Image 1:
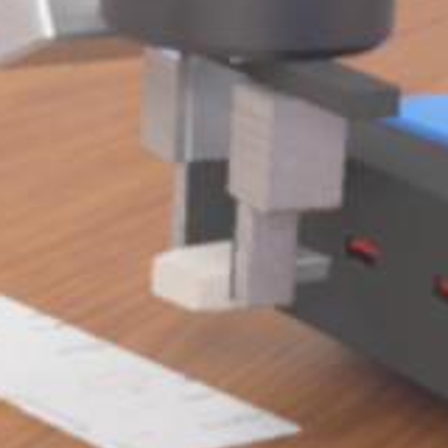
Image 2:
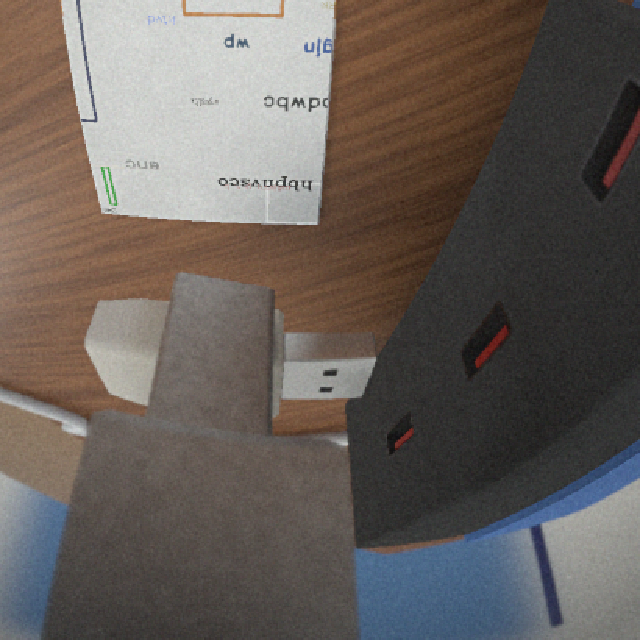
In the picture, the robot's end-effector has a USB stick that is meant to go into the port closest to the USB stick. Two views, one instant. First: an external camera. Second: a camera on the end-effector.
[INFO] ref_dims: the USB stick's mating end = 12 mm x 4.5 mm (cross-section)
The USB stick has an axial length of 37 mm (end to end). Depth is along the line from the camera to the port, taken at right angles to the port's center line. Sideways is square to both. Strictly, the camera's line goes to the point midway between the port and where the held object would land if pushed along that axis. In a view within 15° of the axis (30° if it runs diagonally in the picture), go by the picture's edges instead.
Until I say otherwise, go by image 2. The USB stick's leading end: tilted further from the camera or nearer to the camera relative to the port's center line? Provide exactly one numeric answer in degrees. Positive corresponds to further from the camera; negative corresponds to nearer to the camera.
-7

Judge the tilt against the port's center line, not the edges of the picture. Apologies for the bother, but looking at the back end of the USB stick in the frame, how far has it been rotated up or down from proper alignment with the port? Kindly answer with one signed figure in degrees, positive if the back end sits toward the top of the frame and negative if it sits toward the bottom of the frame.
-4°

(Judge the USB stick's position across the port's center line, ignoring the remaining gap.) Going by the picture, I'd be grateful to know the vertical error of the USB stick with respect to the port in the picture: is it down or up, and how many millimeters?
Down, 3.1 mm

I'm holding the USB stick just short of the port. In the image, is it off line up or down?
down

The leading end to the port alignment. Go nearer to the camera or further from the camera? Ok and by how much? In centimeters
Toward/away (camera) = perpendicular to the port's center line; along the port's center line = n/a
0.42 cm nearer

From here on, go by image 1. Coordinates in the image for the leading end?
(310, 261)

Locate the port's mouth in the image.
(360, 250)

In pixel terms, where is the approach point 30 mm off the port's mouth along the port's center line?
(243, 262)

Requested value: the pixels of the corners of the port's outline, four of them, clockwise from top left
(345, 232), (376, 246), (374, 269), (343, 255)

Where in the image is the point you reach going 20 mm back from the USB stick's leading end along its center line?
(238, 273)

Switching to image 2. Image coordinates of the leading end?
(368, 366)

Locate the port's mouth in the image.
(484, 343)

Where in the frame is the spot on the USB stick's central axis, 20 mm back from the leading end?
(222, 364)

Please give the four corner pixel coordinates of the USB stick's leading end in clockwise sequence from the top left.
(373, 331), (378, 359), (362, 398), (360, 372)

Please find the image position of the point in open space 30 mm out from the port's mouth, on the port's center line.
(274, 338)

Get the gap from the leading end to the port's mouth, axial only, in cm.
1.61

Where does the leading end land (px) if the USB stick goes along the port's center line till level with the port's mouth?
(469, 364)

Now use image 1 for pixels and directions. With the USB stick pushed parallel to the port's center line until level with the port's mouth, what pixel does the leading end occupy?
(373, 254)
